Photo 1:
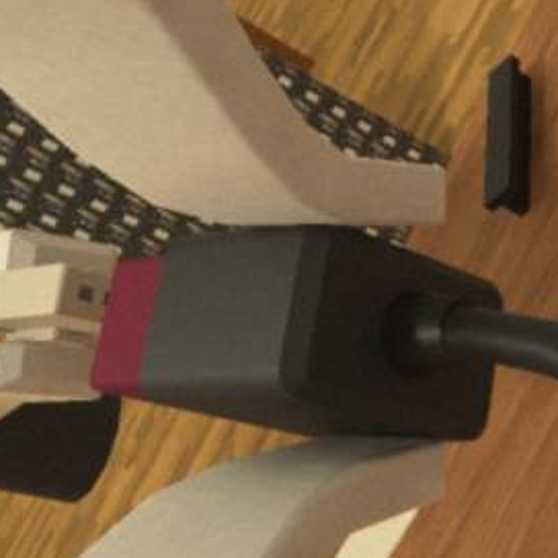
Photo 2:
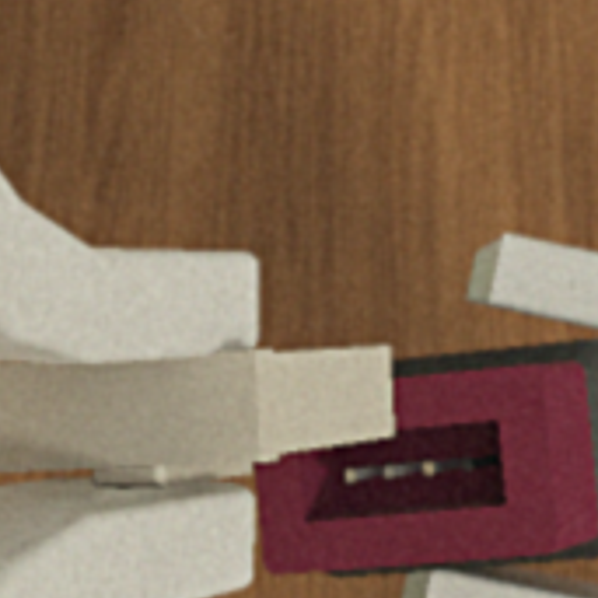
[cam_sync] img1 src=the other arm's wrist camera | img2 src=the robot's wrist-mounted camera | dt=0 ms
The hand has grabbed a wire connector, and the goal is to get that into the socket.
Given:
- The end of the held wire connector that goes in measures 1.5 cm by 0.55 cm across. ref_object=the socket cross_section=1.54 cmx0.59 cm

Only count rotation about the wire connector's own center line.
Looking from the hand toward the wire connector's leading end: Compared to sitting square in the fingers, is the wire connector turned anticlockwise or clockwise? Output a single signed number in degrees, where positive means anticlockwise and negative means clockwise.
+4
